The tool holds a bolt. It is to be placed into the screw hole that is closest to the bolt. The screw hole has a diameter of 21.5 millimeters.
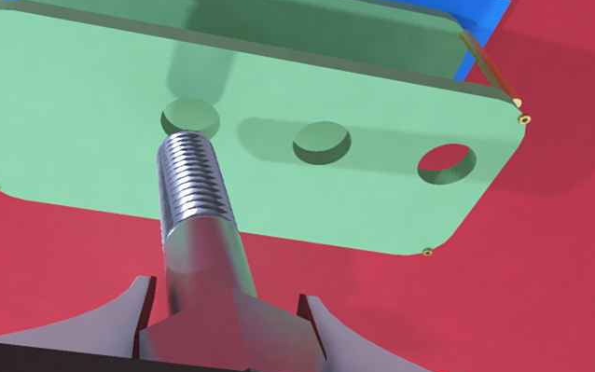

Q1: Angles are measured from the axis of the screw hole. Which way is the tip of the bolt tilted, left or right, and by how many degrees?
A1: Left, 7.7 degrees

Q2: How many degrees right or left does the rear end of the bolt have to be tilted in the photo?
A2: 7.7° left.

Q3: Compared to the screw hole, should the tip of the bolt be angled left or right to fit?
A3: Right.

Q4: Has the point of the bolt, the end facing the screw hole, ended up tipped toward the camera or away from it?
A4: Away from it

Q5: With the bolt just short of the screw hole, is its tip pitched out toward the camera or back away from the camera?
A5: Back away from the camera

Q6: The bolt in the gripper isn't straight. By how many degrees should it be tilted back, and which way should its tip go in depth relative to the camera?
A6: 15.8°, tip toward the camera
